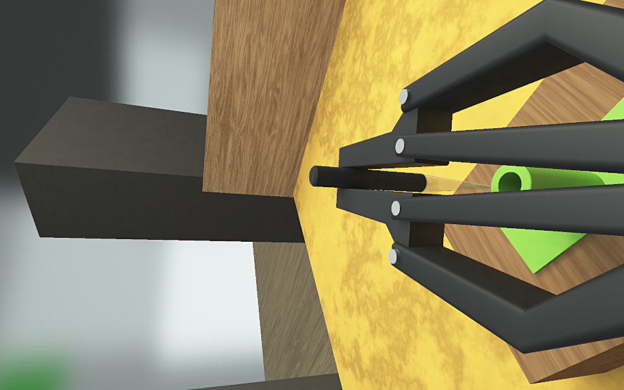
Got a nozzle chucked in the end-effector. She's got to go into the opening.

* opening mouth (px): [509, 185]
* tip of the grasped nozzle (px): [489, 187]
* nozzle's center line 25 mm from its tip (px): [452, 185]
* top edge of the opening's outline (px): [511, 171]
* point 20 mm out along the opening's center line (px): [479, 182]
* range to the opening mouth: 19.9 cm
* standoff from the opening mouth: 4.6 mm
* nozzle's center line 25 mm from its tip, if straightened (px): [451, 184]
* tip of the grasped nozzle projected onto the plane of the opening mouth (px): [495, 188]
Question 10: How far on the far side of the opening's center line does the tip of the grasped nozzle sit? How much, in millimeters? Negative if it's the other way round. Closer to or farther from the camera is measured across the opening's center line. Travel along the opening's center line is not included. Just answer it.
8.0
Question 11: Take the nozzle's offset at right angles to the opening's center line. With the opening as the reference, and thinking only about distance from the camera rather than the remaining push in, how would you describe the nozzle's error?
Further from the camera than the target
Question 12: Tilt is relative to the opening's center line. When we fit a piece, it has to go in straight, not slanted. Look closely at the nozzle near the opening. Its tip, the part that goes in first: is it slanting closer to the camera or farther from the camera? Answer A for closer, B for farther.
B
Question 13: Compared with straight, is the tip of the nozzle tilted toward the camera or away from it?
The tip is tilted 1.7° away from the camera.
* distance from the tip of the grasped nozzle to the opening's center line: 8.3 mm
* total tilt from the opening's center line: 2.0°
